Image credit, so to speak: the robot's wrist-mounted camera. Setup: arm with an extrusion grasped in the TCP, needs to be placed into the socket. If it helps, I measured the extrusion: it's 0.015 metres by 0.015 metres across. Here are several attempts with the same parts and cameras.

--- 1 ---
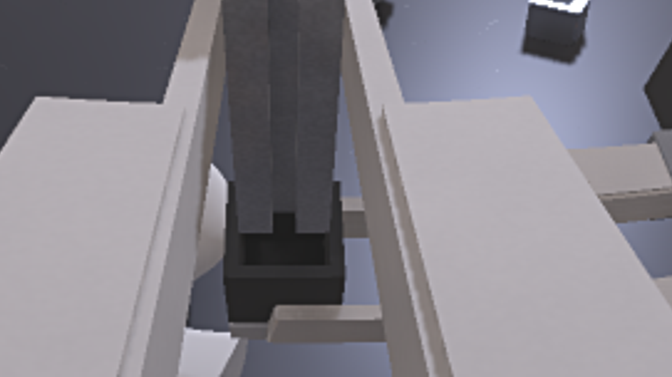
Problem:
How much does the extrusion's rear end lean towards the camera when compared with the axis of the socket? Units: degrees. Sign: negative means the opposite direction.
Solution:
0
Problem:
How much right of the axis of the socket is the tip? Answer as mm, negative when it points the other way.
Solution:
0.0
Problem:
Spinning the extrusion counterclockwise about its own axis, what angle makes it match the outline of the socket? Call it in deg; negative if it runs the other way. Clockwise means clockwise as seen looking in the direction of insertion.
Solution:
0
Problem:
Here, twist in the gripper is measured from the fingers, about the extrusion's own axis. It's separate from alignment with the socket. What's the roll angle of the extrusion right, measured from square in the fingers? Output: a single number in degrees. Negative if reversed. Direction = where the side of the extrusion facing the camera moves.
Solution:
0
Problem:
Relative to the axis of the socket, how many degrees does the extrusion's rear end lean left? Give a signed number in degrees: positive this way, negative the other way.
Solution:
0
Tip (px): x=283, y=196

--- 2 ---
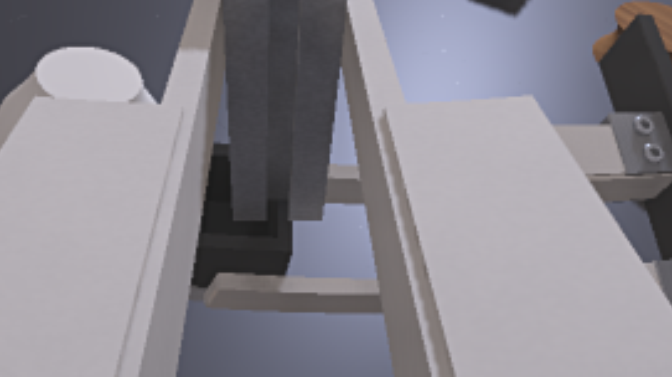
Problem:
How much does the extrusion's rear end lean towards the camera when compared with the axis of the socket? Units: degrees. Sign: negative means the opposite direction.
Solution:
-2
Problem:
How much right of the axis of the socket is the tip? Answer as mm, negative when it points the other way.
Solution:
7.5
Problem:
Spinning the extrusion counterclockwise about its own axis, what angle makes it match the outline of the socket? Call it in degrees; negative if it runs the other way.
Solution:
-1
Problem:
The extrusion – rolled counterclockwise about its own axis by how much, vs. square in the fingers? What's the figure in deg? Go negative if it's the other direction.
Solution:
1
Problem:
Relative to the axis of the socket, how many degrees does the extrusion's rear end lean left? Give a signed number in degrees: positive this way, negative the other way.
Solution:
5
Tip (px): x=277, y=183

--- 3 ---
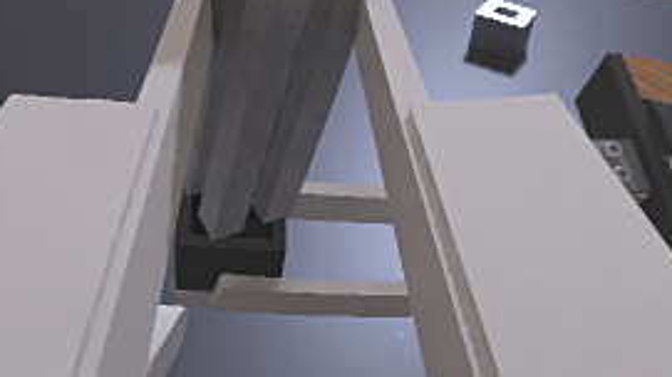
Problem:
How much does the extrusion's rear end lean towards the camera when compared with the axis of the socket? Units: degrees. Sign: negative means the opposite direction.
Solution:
0
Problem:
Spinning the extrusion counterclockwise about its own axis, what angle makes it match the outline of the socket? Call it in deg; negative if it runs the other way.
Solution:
-28
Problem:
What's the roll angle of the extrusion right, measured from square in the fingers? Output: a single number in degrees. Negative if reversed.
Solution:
28
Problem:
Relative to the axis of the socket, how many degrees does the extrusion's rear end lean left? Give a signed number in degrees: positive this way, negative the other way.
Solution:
-6
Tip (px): x=233, y=193

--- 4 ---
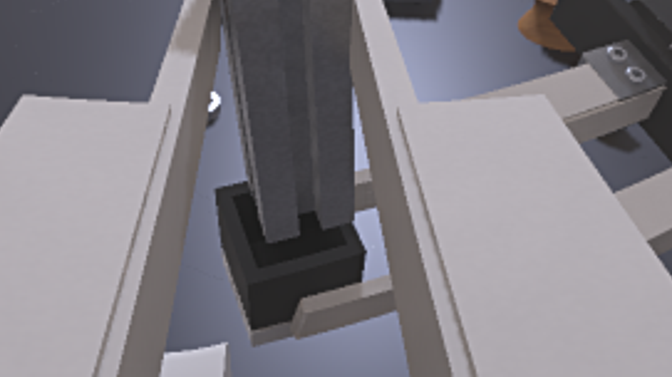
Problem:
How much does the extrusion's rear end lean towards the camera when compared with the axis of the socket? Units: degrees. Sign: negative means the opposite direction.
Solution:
0
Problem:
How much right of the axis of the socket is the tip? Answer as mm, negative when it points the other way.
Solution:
1.8
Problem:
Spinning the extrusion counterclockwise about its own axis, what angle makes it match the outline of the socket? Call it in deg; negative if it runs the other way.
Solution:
3
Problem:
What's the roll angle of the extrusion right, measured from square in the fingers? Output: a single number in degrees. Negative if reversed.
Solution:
15
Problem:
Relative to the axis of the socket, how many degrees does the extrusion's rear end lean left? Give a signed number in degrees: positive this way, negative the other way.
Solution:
3
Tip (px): x=298, y=198

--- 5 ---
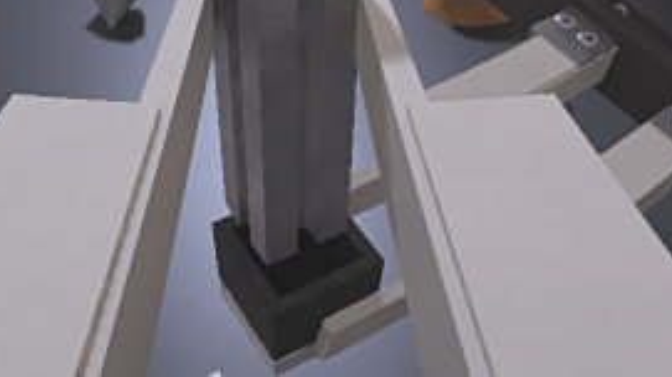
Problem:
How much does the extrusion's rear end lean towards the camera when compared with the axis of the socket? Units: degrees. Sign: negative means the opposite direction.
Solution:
-6
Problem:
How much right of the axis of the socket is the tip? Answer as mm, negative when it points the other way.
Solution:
-1.9
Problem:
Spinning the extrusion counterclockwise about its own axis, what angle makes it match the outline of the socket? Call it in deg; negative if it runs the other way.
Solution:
1
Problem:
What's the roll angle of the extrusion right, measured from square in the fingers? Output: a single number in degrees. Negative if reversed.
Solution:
28
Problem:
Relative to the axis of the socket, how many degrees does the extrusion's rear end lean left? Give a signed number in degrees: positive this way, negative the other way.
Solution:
0
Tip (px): x=285, y=217

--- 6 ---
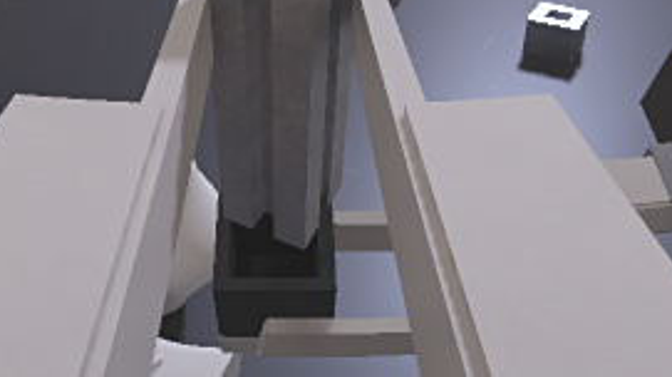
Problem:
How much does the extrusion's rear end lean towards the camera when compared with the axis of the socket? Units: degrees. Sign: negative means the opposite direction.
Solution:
0
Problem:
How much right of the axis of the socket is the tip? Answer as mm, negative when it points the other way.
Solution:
1.6
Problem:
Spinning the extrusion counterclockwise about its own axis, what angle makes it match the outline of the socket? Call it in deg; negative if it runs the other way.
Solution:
26
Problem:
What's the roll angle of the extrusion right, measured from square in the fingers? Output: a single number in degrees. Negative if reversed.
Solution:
-26
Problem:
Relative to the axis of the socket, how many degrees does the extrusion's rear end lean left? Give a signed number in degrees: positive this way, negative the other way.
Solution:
0
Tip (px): x=283, y=201

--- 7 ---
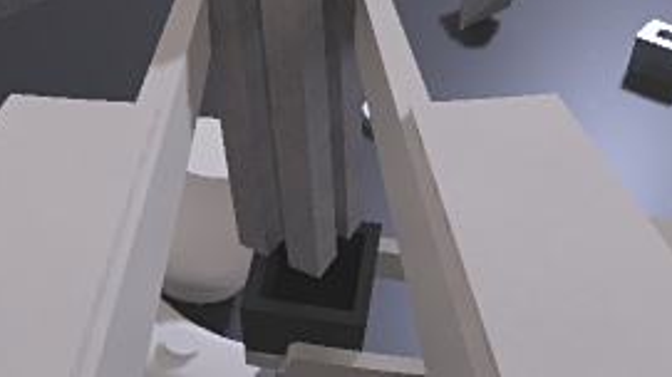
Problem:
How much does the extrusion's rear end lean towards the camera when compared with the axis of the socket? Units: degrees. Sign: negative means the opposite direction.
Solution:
-11
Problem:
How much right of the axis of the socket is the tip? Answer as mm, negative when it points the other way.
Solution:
-2.0
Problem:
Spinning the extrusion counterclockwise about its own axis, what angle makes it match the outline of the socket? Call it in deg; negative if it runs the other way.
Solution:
21
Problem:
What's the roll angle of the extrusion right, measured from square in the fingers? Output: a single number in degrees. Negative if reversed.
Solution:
-32
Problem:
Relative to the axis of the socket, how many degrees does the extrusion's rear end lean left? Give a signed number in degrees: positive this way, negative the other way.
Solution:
4
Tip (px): x=302, y=231

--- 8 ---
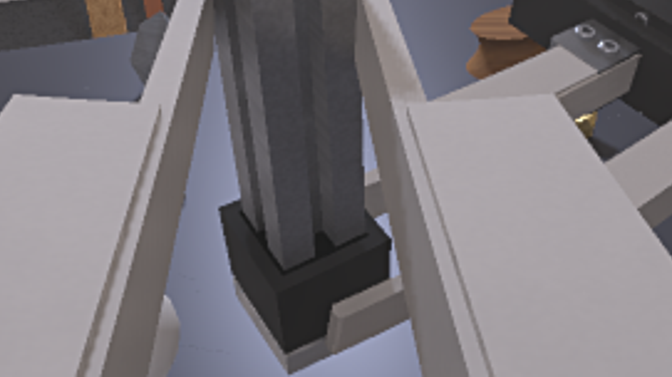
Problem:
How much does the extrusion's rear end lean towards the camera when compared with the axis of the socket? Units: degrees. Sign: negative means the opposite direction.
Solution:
0
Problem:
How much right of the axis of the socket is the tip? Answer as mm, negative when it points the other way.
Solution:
0.1
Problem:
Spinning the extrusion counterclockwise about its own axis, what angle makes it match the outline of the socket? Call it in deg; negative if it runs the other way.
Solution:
0
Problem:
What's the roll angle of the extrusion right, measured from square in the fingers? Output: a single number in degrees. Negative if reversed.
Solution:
28
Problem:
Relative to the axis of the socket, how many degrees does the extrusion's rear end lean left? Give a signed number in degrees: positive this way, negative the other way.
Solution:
0
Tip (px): x=303, y=222
